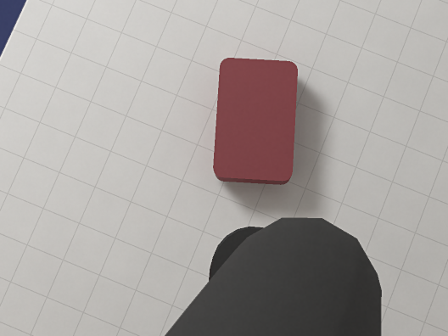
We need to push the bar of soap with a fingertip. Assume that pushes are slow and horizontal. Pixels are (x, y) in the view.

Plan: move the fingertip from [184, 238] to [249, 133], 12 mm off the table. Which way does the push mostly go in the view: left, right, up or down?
up

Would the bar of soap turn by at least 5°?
No
